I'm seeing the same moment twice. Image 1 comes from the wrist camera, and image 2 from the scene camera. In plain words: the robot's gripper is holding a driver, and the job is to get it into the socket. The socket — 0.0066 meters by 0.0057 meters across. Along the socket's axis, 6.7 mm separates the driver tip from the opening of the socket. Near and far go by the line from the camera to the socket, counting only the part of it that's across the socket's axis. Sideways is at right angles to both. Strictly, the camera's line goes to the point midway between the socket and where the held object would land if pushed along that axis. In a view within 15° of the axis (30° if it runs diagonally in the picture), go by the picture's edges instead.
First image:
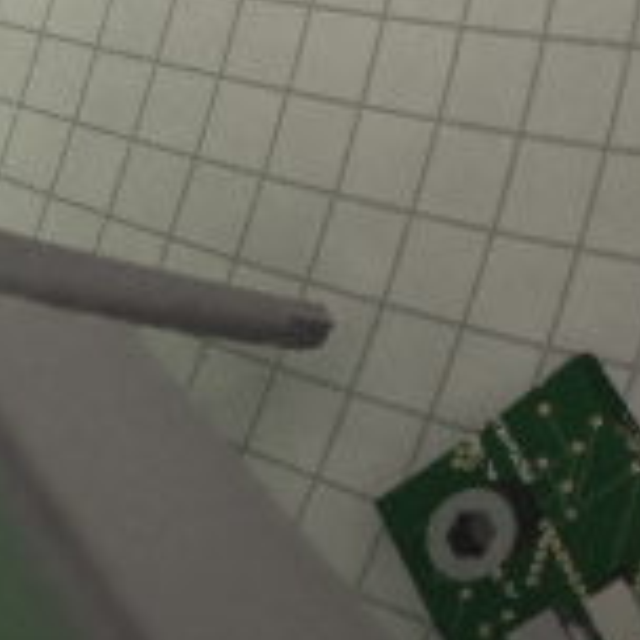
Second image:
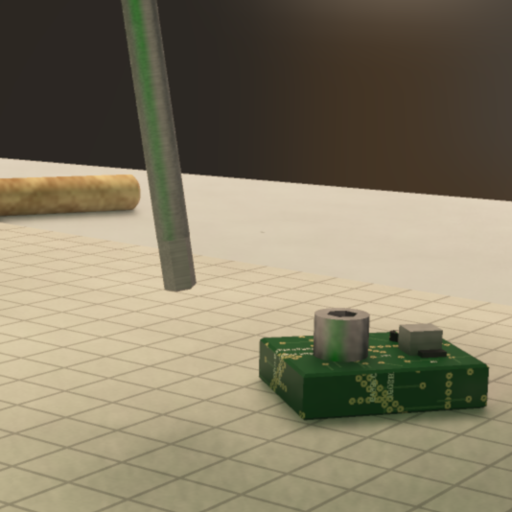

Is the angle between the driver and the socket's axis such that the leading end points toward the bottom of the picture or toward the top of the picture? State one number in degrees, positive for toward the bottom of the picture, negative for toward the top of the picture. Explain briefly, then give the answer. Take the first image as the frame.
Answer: Leading end at [313, 327]
50 mm back along its center line: [39, 272]
If it were straight, that would be at [60, 341]
The difference has a component of 73.9 px toward the top of the picture
At about 9.92 px/mm, that's 73.9 / 9.92 = 7.4 mm
Its tail end leans asin(7.4 / 50) = 9° that way, so its leading end points toward the bottom of the picture
Answer: +9
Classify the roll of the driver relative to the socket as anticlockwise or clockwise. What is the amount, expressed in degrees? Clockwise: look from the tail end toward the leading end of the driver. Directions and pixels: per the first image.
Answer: anticlockwise, 1°
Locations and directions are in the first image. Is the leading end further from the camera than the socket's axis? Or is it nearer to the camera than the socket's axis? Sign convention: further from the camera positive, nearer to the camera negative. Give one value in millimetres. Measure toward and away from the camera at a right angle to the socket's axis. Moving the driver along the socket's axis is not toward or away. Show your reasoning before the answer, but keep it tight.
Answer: The first image: leading end at [313, 327], socket at [470, 534]
The second image: leading end at [180, 288], socket at [342, 313]
Let g be the gap along the axis, d the offset away from the first image's camera, and s the offset downward in the first image
s ≈ -30.5 mm
In the first image it looks 9.0 mm out along the axis: 0.39 g + 0.9 d + 0.2 s = 9.0
In the second image it looks 3.7 mm out along the axis: 0.98 g - 0.22 d - 0.01 s = 3.7
Solving: g = 6.6 mm, d = 13.9 mm
Answer: +13.9
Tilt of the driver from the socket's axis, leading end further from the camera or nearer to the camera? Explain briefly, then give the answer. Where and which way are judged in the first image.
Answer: Leading end at [313, 327]
50 mm back along its center line: [39, 272]
If it were straight, that would be at [60, 341]
The difference has a component of 19.1 px further from the camera
At about 8.5 px/mm, that's 19.1 / 8.5 = 2.2 mm
Its tail end leans asin(2.2 / 50) = 3° that way, so its leading end points nearer to the camera
Answer: nearer
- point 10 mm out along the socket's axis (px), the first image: [436, 550]
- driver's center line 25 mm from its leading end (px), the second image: [161, 158]
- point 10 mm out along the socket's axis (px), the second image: [344, 265]
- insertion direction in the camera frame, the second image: [-0.05, 0.98, 0.19]
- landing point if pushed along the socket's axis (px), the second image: [180, 322]
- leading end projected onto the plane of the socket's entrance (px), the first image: [338, 325]
